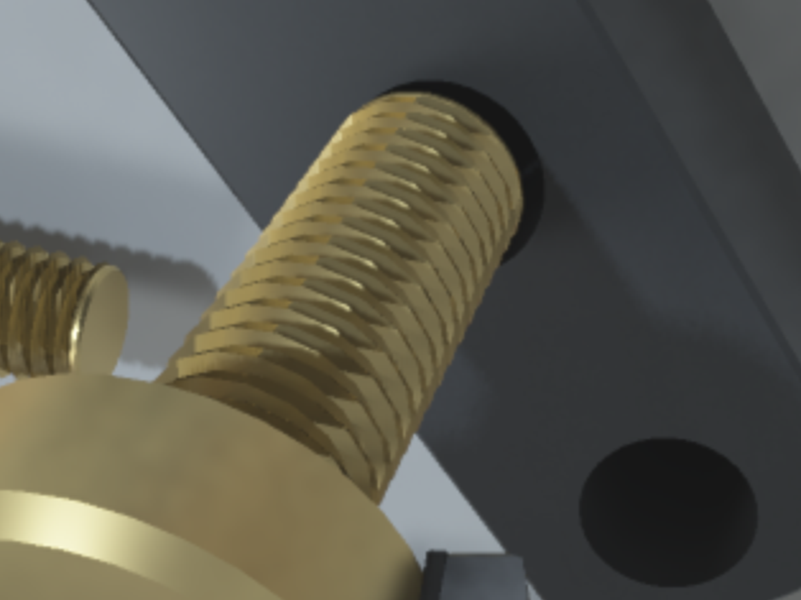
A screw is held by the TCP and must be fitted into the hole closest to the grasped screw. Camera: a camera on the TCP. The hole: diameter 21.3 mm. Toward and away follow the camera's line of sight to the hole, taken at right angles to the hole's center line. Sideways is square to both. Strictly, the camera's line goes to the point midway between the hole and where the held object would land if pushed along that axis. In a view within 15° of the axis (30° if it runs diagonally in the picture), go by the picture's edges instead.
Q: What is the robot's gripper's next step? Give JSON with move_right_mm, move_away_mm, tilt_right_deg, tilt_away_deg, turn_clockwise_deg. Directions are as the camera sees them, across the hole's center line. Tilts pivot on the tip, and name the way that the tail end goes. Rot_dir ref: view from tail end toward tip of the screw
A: {"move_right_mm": 1.2, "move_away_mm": 0.6, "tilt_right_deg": 0, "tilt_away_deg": -11, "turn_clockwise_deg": 0}
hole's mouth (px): (442, 182)
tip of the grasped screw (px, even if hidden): (431, 177)
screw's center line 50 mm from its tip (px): (236, 499)
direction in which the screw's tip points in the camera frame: [0.15, -0.66, 0.74]
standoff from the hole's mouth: 1.8 mm
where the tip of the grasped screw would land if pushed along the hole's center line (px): (434, 170)
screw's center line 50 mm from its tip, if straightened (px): (287, 420)
